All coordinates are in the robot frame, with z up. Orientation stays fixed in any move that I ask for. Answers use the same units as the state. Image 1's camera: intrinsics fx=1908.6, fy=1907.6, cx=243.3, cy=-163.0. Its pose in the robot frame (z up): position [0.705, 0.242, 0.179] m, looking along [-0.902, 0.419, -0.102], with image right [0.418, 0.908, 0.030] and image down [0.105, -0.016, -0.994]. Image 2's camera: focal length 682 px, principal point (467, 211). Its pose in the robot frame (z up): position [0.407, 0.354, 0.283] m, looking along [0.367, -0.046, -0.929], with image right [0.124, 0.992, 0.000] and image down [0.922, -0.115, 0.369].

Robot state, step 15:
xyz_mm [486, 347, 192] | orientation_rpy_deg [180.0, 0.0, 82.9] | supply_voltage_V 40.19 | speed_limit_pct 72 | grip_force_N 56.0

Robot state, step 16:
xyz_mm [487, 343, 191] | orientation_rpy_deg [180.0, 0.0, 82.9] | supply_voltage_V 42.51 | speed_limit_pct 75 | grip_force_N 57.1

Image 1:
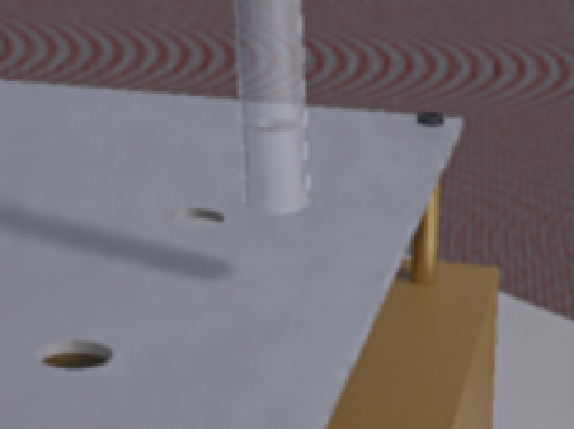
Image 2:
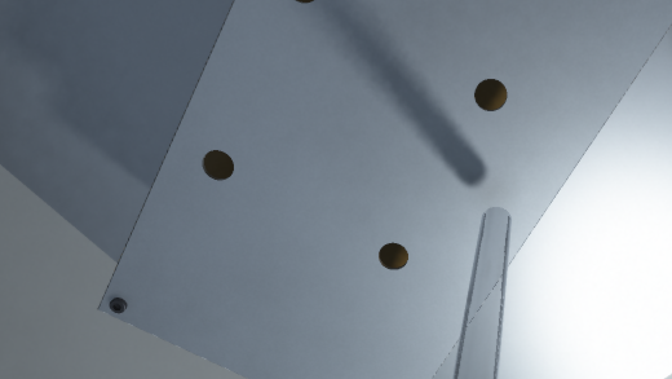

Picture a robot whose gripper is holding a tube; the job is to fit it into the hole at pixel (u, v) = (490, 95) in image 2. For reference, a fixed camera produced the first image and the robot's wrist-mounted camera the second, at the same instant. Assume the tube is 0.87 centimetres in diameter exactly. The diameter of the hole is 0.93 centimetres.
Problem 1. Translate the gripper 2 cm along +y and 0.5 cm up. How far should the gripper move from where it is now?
[0, 20, 5]
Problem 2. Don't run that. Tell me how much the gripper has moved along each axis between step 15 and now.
[1, -4, -1]
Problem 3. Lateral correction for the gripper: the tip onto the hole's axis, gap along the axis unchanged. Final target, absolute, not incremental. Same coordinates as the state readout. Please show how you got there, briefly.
Now at [487, 343, 191]
Move by [-33, 2, 0]
x: 487 - 33 = 454
y: 343 + 2 = 345
z: 191 + 0 = 191
Answer: [454, 345, 191]
